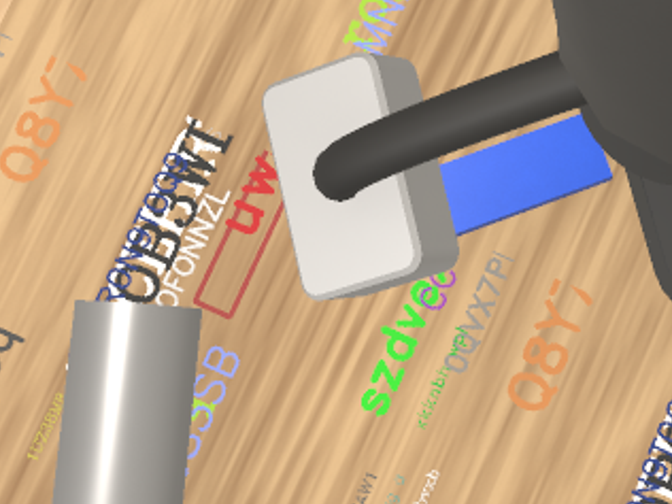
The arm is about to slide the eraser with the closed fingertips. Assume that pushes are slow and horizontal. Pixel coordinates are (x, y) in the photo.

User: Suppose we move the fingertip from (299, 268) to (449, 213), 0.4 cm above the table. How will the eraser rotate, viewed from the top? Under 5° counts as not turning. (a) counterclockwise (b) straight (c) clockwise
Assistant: b
